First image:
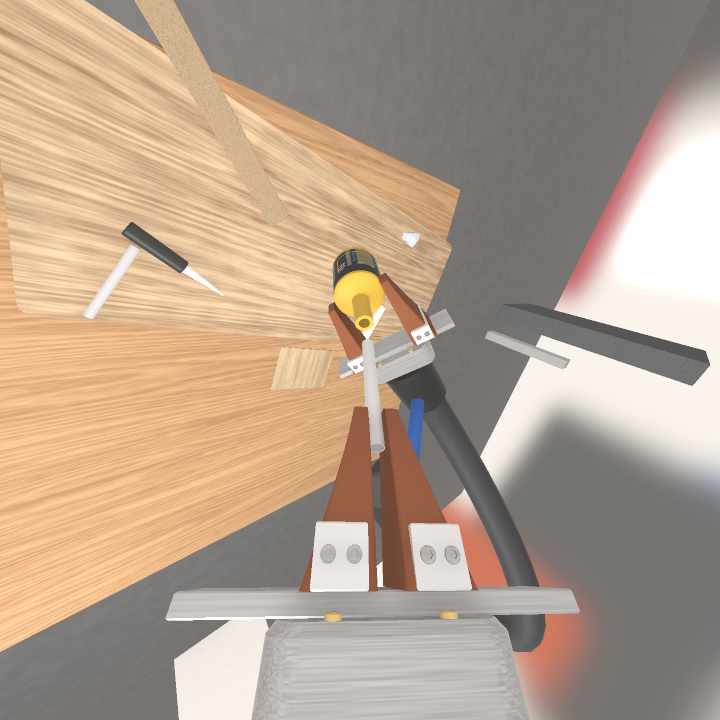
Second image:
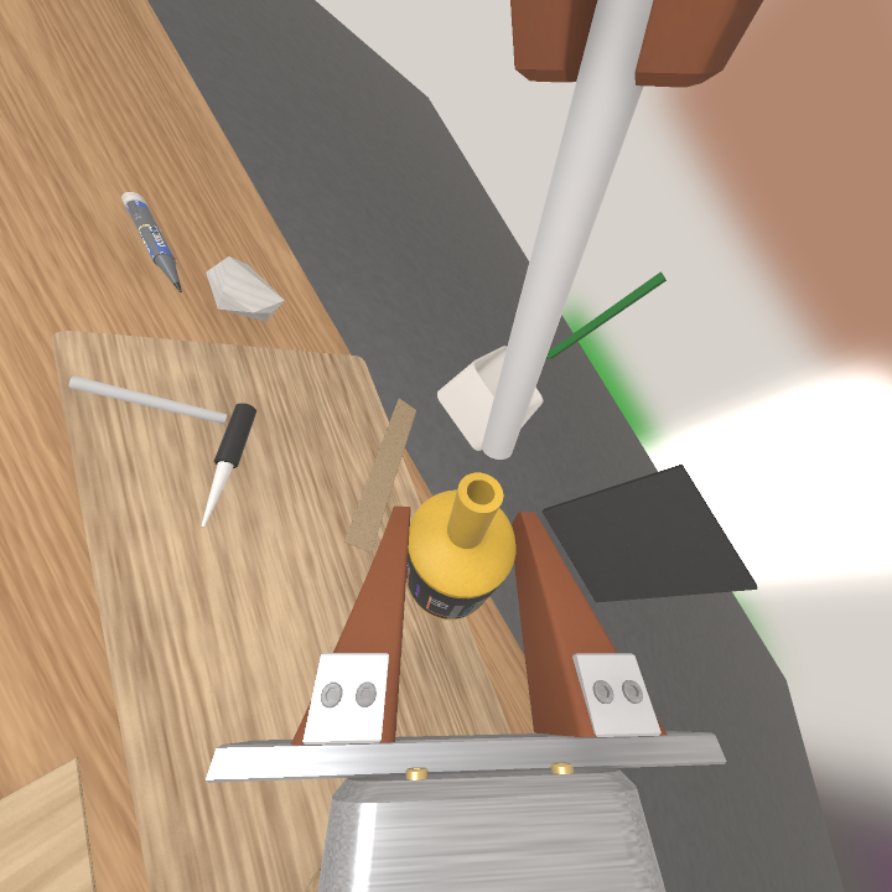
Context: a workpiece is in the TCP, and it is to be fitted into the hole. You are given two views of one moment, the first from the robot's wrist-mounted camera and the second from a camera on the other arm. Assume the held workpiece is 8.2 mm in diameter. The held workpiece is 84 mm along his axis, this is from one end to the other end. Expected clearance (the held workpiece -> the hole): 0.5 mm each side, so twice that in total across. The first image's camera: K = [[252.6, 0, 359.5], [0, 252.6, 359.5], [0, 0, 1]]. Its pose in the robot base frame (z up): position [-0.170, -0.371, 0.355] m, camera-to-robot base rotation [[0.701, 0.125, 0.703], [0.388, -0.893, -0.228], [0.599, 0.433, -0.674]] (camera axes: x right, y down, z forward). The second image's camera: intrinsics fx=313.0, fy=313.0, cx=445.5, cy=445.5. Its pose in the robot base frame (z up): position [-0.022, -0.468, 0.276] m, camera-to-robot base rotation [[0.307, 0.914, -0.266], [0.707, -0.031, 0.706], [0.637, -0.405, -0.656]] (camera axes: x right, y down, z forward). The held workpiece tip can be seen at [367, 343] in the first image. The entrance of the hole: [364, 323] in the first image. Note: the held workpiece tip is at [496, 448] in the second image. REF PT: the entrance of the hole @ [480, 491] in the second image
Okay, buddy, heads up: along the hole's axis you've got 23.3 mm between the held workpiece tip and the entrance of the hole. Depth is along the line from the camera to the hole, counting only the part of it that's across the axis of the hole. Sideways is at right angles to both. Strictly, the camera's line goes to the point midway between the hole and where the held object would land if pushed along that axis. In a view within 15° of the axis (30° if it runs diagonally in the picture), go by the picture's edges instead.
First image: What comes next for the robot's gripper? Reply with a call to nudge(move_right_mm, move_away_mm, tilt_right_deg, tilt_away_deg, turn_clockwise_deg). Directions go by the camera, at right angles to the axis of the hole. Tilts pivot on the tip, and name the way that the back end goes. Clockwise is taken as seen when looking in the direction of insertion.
nudge(0.3, -0.2, 3, 8, 0)
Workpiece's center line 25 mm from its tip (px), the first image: [369, 366]
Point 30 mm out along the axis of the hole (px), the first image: [369, 349]
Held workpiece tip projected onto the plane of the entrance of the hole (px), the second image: [479, 492]
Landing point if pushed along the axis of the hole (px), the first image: [364, 323]
